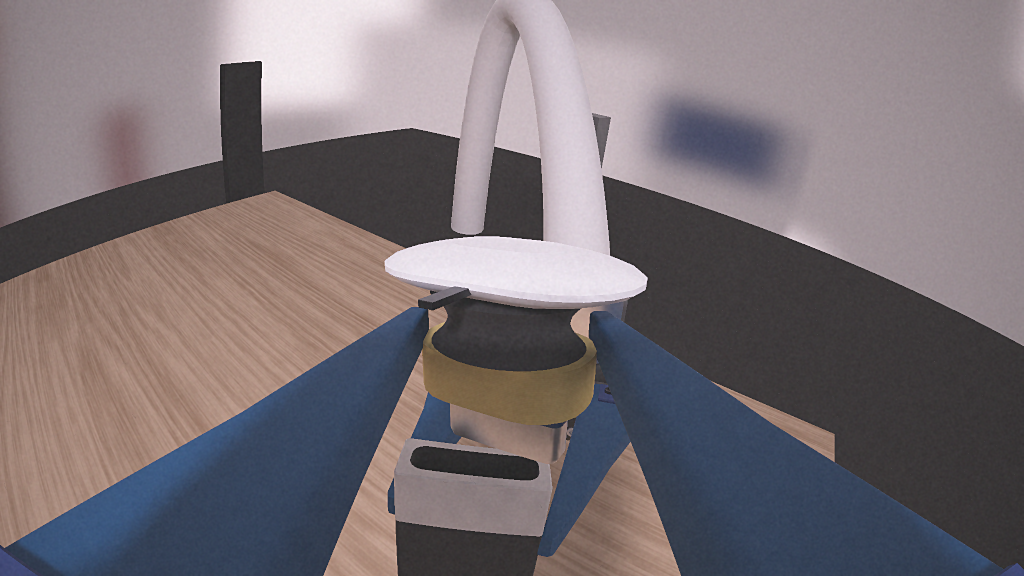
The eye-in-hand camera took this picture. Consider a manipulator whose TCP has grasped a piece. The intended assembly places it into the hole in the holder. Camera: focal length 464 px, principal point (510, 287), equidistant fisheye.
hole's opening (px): (475, 463)
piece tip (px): (505, 442)
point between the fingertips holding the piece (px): (509, 323)
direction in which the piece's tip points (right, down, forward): [-0.02, 0.97, 0.25]
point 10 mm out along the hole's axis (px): (478, 428)
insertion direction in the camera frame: [-0.11, 0.96, 0.25]
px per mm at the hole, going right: 4.2
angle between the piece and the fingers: 90 deg
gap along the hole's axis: 8.2 mm
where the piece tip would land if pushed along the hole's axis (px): (501, 471)
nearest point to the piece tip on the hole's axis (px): (477, 435)

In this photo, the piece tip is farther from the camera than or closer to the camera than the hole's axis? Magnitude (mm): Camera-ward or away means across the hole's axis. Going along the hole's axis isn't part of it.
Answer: 1.8 mm closer

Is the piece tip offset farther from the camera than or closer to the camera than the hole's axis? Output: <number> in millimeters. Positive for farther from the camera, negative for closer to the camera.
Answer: -1.8

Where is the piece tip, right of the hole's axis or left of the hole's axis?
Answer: right

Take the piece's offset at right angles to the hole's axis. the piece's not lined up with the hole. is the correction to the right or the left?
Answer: to the left

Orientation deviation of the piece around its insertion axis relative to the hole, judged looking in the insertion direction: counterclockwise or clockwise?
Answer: clockwise

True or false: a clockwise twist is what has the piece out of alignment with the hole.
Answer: True

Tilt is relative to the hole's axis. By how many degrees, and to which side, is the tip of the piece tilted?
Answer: 5° to the right

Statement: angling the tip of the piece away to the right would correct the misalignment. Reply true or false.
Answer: false

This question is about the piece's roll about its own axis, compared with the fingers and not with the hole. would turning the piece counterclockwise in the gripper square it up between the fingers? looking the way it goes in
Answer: yes

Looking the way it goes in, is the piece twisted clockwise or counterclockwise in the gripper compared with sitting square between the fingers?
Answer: It's twisted clockwise in the gripper.
